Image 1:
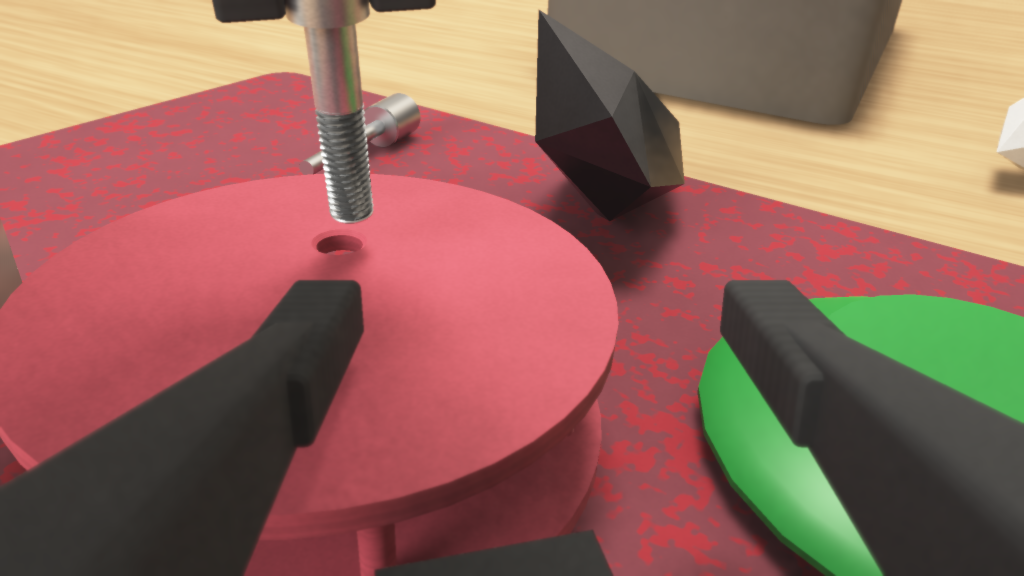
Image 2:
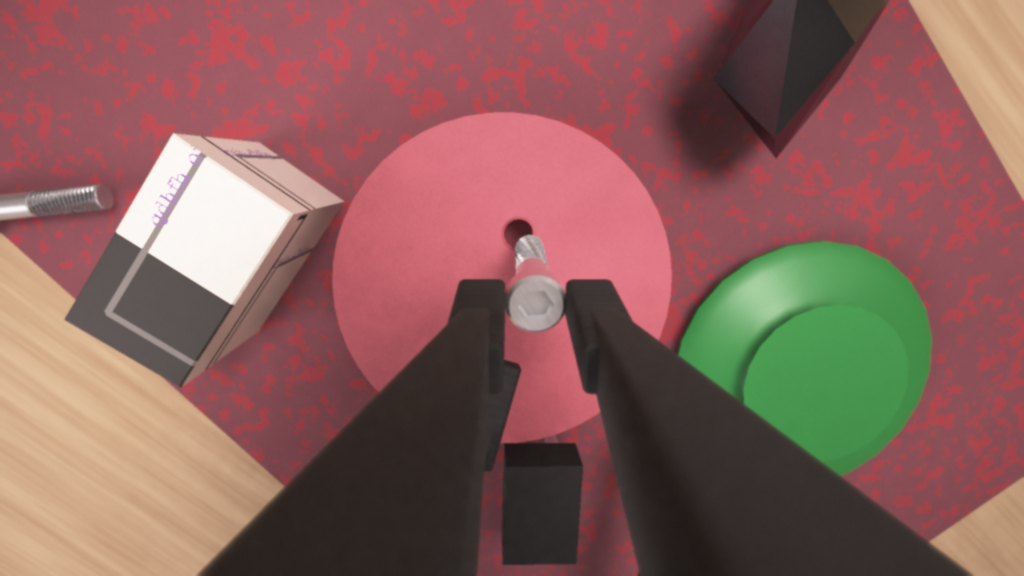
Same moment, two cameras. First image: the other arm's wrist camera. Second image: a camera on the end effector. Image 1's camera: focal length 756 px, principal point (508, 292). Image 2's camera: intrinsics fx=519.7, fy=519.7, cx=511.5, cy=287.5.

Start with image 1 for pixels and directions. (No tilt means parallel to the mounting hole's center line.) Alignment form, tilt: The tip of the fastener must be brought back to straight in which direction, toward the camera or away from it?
The tip must be brought back 7° toward the camera.

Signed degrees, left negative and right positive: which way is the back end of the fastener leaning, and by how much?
-2°

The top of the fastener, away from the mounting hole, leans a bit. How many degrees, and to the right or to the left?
2° to the left

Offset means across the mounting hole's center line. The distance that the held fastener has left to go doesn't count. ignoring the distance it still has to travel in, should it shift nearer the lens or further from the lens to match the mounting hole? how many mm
further from the lens, 2.8 mm

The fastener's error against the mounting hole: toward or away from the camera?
Toward

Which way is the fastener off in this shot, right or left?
It's off to the right.

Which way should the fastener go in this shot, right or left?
It should go left.

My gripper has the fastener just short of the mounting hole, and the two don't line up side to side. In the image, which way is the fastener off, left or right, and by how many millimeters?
Right, 2.7 mm
